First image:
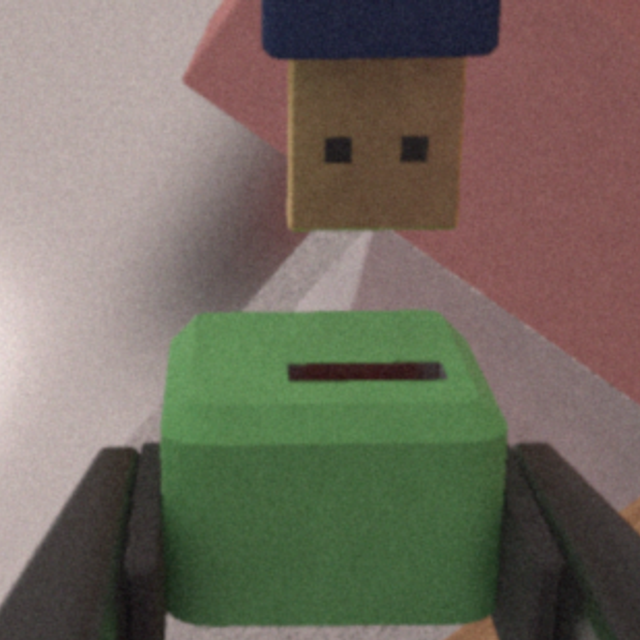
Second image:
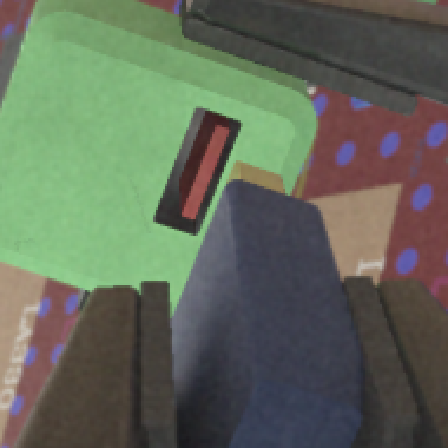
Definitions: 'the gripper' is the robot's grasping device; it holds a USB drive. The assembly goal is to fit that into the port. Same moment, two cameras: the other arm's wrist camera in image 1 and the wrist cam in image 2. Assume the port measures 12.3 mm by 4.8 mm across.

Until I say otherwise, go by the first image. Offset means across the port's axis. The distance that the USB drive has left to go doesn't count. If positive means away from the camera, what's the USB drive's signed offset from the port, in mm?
-3.3 mm

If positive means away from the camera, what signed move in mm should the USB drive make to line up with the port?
+3.3 mm
